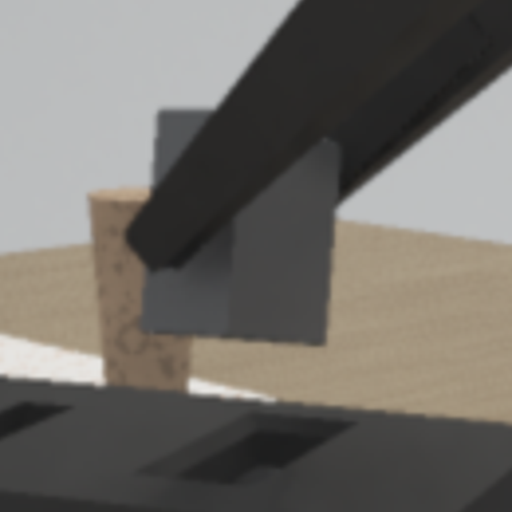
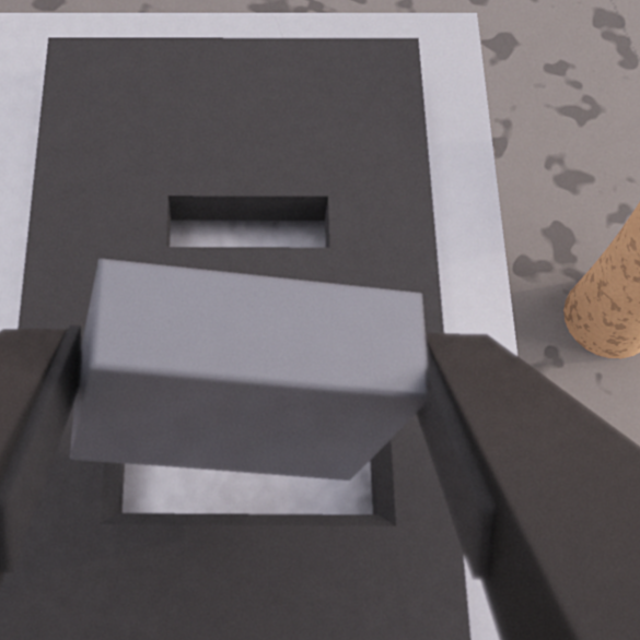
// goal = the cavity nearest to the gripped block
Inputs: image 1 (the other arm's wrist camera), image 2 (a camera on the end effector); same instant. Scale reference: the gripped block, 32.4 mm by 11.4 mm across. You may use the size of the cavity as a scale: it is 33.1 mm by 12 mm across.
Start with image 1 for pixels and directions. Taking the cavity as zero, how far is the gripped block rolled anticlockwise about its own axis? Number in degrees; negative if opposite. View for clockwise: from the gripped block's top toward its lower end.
0
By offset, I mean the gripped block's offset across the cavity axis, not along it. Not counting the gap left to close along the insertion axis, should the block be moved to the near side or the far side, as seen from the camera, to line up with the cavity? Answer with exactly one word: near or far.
far
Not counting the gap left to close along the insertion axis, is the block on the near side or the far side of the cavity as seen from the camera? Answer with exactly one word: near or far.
near
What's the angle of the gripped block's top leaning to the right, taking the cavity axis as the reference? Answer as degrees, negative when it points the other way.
+4
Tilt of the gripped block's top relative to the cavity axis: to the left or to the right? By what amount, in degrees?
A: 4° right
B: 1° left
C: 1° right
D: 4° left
A
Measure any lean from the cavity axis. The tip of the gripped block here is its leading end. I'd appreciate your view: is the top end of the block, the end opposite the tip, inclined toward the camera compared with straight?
No
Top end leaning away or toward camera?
away
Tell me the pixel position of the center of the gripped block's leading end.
(237, 340)
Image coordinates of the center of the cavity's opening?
(251, 446)
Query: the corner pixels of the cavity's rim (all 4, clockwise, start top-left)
(152, 471), (258, 415), (340, 423), (242, 481)
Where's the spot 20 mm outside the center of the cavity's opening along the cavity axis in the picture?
(252, 292)
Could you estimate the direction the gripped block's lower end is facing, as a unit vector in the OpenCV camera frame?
[-0.07, 0.99, 0.07]
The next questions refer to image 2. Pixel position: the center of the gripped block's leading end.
(213, 424)
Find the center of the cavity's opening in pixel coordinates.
(247, 463)
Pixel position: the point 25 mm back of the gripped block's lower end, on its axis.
(260, 335)
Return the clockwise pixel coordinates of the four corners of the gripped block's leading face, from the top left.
(77, 366), (345, 391), (348, 481), (69, 460)
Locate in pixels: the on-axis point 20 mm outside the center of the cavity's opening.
(249, 409)
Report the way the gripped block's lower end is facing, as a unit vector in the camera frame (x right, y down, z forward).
[-0.19, 0.46, 0.87]
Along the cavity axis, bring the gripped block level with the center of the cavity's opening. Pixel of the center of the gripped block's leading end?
(215, 462)
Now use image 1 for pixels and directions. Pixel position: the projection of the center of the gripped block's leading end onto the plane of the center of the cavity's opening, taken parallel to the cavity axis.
(237, 453)
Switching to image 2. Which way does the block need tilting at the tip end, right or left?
Right
